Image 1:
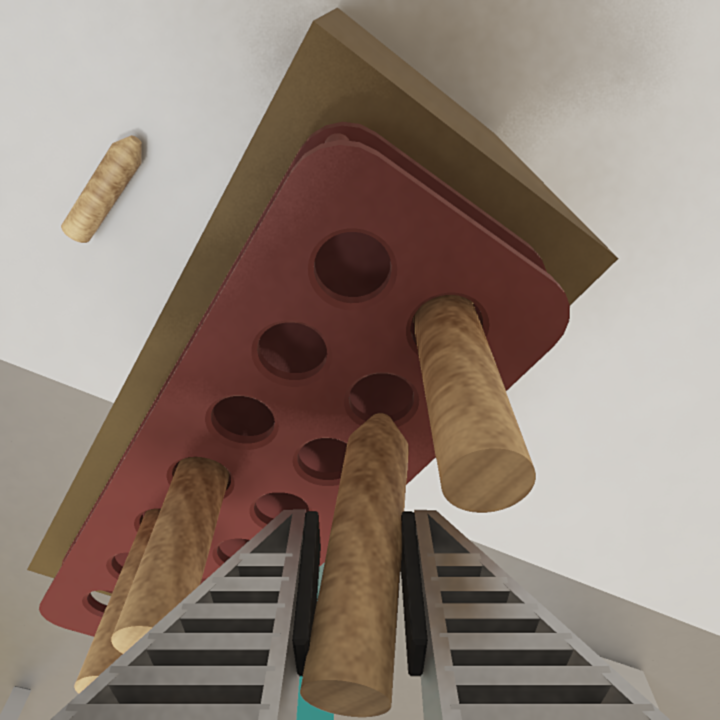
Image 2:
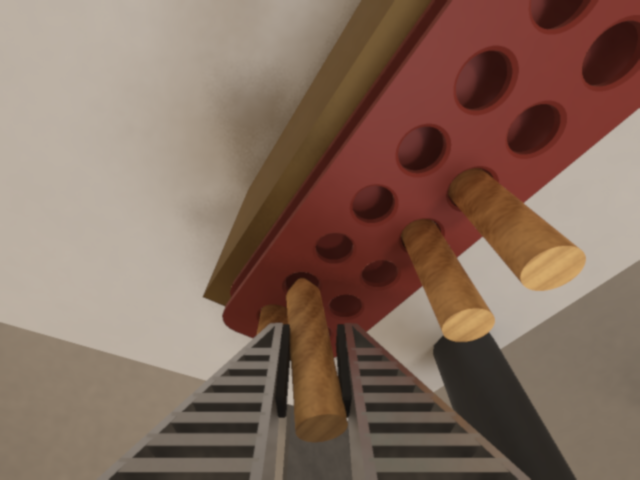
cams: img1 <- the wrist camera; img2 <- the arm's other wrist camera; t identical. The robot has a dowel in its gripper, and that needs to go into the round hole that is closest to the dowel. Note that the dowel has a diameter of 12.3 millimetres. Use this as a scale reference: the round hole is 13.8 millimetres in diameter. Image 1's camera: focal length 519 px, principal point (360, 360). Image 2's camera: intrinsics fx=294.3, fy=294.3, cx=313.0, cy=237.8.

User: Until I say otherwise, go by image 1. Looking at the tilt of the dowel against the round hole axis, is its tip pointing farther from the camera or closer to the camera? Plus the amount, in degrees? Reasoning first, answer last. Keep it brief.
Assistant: If it were straight, the dowel would be seen about 42° from end-on
It's seen about 45° from end-on
Its back end leans 45 - 42 = 3° farther from the camera, so its tip points closer to the camera
=> closer, 3°
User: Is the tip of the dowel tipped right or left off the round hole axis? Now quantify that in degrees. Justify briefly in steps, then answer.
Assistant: Tip at (381, 421)
50 mm back along its center line: (347, 681)
If it were straight, that would be at (394, 674)
The difference has a component of 48.0 px left
At about 7.45 px/mm, that's 48.0 / 7.45 = 6.4 mm
Its back end leans asin(6.4 / 50) = 7° that way, so its tip points right
=> right, 7°
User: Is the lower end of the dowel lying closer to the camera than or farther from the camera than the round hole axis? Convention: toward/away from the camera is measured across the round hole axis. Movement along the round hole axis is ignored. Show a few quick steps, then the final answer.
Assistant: Image 1: tip at (381, 421), round hole at (381, 402)
Image 2: tip at (301, 283), round hole at (302, 286)
Let g be the gap along the axis, d the offset away from image 1's camera, and s the offset to the right in image 1
s ≈ -0.3 mm
In image 1 it looks 3.9 mm out along the axis: 0.64 g + 0.77 d = 3.9
In image 2 it looks -1.4 mm out along the axis: 0.7 g - 0.71 d + 0.09 s = -1.4
Solving: g = 1.7 mm, d = 3.6 mm
=> farther
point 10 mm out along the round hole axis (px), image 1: (383, 435)
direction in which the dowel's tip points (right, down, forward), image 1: [0.12, -0.62, 0.78]
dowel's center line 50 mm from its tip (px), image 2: (320, 418)
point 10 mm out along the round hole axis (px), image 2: (301, 306)
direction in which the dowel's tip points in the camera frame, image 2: [-0.12, -0.52, 0.85]
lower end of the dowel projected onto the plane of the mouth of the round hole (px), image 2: (301, 279)
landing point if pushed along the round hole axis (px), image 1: (380, 415)
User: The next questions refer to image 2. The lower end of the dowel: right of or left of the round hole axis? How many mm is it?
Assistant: left, 0.2 mm
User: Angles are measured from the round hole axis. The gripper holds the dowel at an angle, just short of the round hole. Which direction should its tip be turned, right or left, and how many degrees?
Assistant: Right, 7 degrees
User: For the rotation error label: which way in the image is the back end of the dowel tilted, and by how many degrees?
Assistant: Right, 7°
